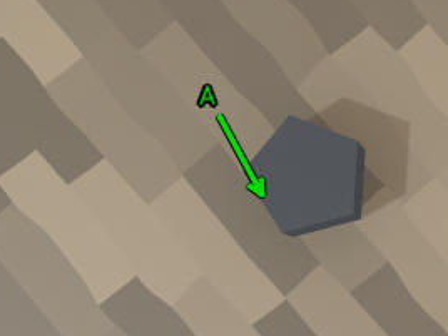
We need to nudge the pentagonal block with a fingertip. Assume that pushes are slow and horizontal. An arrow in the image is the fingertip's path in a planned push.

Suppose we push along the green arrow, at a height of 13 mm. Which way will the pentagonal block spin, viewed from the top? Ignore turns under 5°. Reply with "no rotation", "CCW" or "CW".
CCW
